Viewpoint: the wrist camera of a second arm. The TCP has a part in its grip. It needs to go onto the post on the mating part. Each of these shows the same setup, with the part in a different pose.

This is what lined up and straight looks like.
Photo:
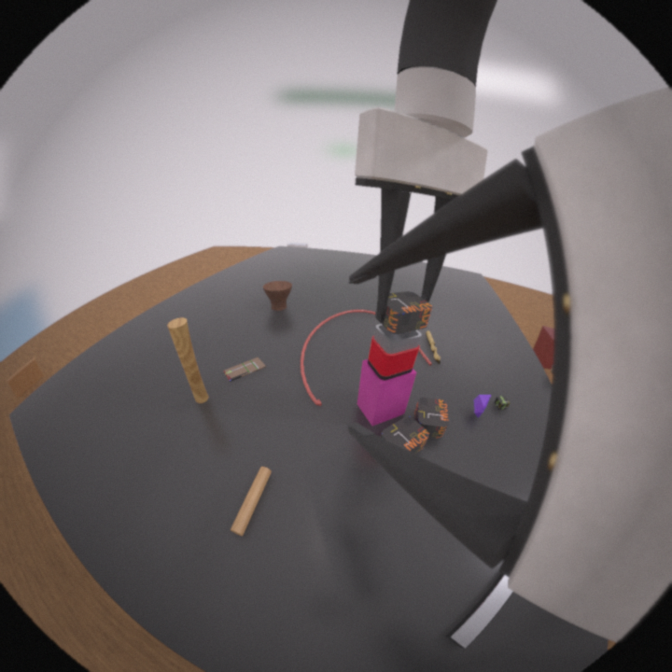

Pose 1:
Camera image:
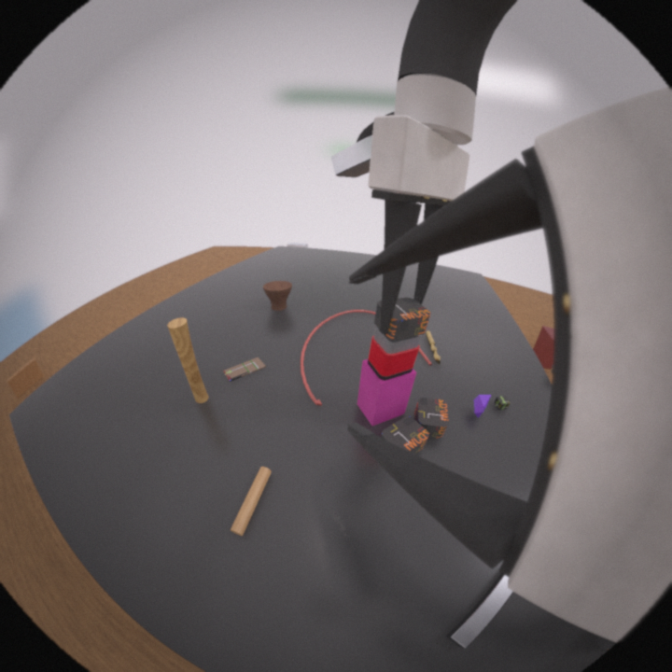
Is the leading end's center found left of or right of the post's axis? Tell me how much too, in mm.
right, 0.1 mm
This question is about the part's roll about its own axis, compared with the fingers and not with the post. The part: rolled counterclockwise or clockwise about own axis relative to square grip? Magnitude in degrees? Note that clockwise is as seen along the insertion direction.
clockwise, 20.6°
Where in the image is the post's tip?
[398, 330]

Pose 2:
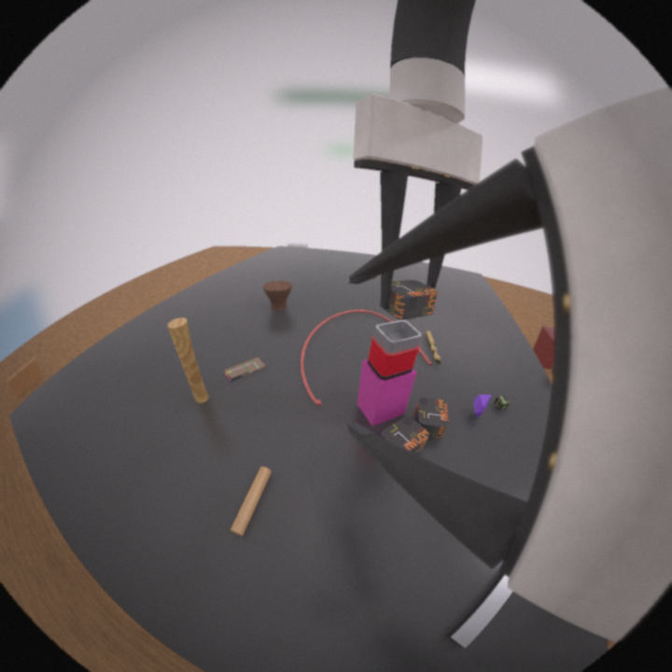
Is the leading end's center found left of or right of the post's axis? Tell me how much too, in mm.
right, 2.6 mm
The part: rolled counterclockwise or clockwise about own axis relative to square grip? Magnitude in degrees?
counterclockwise, 4.2°
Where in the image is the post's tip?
[398, 330]
